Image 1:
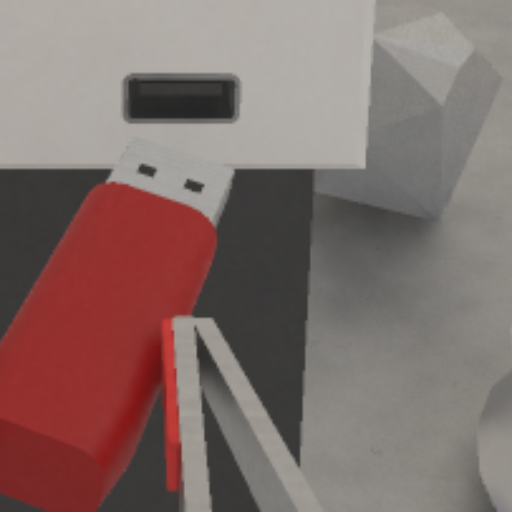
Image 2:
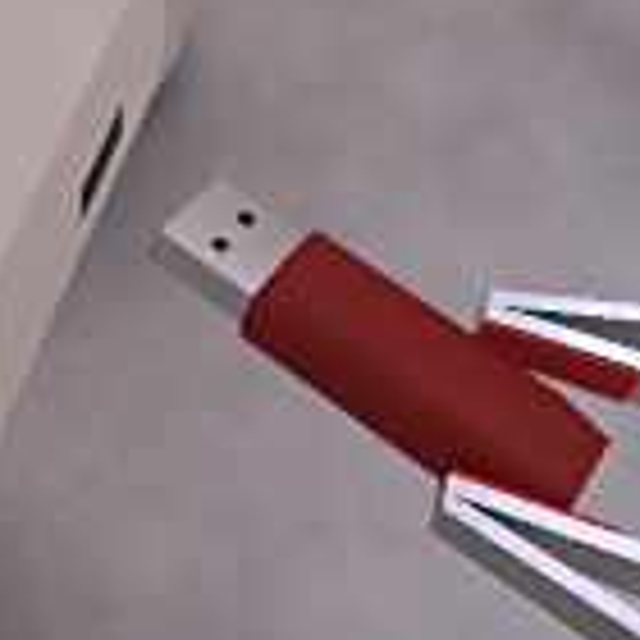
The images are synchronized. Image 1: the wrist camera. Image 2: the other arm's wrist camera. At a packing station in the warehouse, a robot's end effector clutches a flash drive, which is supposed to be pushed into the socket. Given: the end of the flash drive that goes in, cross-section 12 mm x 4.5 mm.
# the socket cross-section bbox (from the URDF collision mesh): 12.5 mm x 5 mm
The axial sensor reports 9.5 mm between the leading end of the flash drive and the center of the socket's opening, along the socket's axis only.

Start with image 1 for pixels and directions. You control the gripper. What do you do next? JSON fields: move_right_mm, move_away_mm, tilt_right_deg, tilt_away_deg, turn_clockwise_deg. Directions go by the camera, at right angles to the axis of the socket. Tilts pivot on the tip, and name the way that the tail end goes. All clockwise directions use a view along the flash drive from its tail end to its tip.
{"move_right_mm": 1.0, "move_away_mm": -4.1, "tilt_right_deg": 18, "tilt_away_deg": -4, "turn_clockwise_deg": -11}

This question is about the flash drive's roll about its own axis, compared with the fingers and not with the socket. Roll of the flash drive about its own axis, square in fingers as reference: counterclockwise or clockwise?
clockwise
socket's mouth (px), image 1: (181, 98)
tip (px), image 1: (180, 167)
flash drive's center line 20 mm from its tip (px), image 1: (127, 274)
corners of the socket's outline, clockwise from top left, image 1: (128, 78), (235, 78), (234, 118), (127, 118)
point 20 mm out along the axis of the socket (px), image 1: (190, 175)
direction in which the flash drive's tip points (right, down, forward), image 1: [0.28, -0.37, 0.89]
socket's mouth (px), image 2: (101, 162)
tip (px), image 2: (183, 215)
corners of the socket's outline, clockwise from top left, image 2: (121, 105), (120, 134), (81, 220), (81, 191)
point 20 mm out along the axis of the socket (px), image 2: (284, 216)
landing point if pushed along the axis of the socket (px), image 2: (99, 190)
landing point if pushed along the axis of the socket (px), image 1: (176, 131)

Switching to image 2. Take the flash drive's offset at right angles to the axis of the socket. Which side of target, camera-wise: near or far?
Far.
